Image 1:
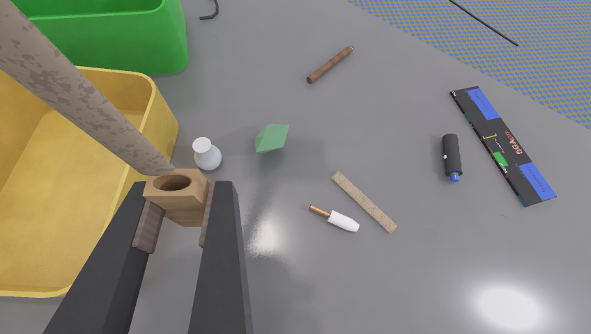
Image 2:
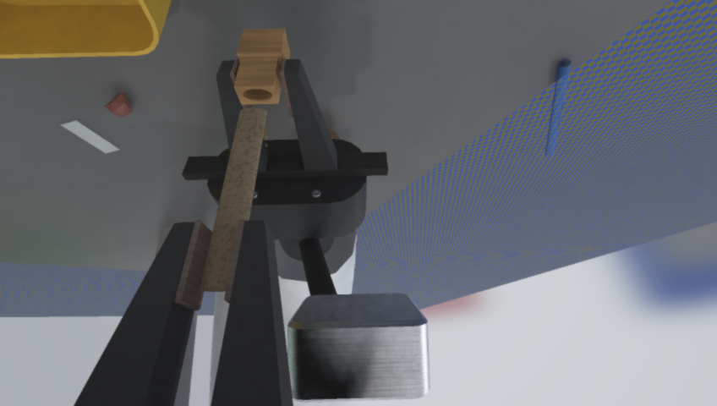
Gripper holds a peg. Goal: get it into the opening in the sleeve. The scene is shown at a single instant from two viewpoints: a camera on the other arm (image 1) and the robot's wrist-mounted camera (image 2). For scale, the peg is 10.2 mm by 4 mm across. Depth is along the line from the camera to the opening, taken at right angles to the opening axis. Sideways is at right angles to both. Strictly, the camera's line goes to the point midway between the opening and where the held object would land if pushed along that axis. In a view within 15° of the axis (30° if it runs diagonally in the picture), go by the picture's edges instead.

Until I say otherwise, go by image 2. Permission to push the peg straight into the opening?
Yes. It's lined up and straight, so slide it straight in.
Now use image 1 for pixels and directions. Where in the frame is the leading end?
[156, 169]
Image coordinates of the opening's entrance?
[171, 182]
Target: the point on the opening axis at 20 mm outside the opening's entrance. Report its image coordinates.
[133, 149]
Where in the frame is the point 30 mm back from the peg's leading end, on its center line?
[69, 93]
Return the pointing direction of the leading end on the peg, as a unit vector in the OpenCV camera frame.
[0.00, 0.44, 0.90]
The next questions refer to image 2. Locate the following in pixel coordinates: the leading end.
[253, 111]
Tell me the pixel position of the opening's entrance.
[256, 95]
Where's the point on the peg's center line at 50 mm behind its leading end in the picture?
[229, 231]
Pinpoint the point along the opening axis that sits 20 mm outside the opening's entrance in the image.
[249, 133]
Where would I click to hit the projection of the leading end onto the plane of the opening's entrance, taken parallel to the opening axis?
[256, 95]
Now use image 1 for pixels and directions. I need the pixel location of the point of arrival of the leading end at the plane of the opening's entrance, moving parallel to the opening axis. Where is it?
[171, 182]
